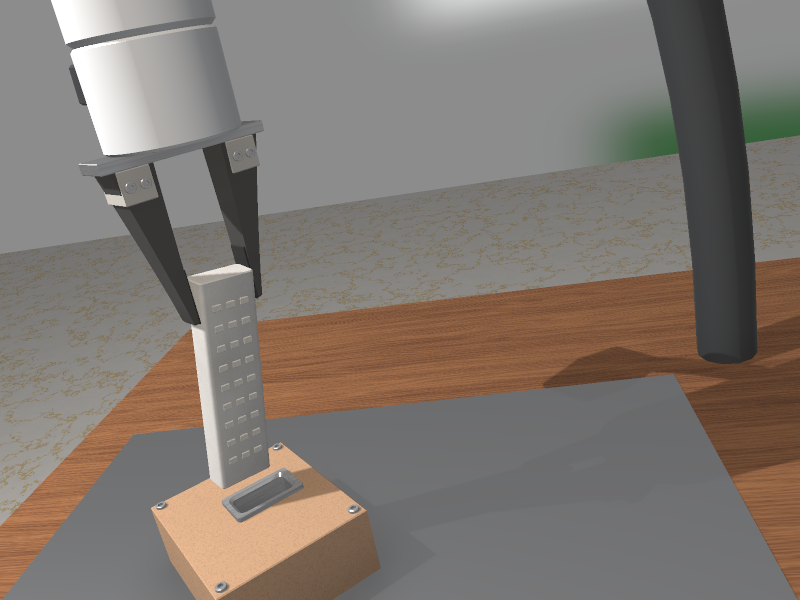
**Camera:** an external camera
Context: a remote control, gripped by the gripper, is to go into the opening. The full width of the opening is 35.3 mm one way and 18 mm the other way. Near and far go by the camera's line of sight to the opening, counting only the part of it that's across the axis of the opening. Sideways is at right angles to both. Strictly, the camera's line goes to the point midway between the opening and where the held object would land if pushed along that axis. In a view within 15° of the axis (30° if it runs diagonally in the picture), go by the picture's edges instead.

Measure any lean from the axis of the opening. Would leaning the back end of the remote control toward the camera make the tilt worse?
Yes
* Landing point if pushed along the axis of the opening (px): (247,494)
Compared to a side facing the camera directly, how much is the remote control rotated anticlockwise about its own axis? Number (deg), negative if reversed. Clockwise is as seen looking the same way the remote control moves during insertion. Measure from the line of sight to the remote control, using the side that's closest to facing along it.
29
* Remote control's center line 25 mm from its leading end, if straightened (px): (229,438)
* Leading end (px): (240,472)
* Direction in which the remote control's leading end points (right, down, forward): [0.01, 0.93, 0.36]
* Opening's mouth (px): (262,491)
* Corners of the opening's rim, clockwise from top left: (230,499), (280,473), (293,484), (242,512)
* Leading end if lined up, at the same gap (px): (255,470)
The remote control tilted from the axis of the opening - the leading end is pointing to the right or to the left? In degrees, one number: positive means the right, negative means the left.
-9
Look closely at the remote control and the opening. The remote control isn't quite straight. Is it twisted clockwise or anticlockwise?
anticlockwise
